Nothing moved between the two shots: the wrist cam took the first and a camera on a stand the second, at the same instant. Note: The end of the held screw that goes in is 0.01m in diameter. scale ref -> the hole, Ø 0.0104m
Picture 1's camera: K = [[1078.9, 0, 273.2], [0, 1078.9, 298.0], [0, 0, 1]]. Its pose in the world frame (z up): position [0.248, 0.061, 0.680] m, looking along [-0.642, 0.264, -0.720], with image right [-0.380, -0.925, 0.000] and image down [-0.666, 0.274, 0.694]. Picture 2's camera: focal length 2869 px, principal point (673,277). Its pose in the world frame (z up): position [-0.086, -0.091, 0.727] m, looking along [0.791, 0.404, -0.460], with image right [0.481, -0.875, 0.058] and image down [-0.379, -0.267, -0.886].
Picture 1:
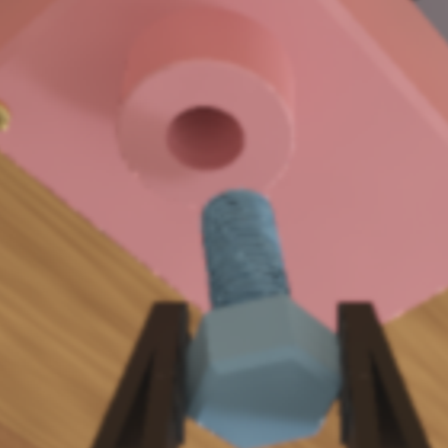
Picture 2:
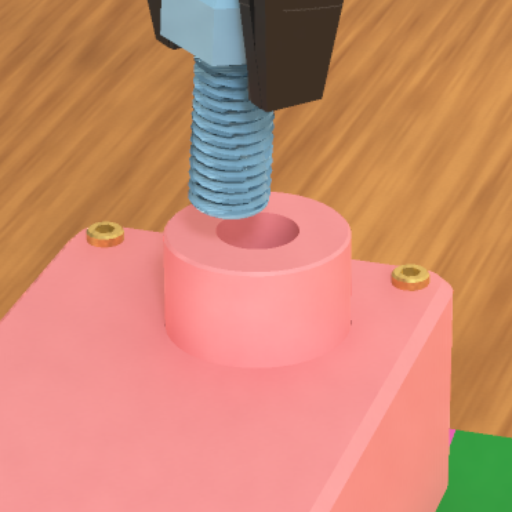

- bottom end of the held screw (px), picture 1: (236,215)
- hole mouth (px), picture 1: (205,139)
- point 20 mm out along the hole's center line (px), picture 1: (197,240)
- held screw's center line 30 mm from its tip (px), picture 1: (265,392)
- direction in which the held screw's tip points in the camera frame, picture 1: [-0.13, -0.70, 0.70]
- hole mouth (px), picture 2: (257,230)
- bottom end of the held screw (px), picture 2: (229,199)
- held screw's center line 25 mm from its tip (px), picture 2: (237,19)
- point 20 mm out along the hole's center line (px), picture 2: (256,83)
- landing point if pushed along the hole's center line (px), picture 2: (229,255)
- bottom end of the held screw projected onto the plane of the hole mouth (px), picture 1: (238,178)
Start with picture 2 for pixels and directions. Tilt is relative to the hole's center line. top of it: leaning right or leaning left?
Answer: right
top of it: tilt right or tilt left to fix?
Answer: left
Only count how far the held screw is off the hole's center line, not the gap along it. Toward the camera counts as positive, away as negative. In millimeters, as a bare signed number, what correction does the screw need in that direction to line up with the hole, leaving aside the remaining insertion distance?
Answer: -7
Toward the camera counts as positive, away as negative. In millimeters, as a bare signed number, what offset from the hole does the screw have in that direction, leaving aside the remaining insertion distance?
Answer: 7
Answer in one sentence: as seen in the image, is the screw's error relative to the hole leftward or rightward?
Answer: Its error is leftward.
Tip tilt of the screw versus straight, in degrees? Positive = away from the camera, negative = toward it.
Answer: +6.8°
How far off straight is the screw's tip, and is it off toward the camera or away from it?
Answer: 6.8°, away from the camera
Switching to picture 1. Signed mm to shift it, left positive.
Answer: 5 mm
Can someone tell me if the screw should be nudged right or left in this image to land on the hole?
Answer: It should be nudged left.
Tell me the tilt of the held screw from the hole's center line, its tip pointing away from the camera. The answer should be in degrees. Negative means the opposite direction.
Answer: -0.3
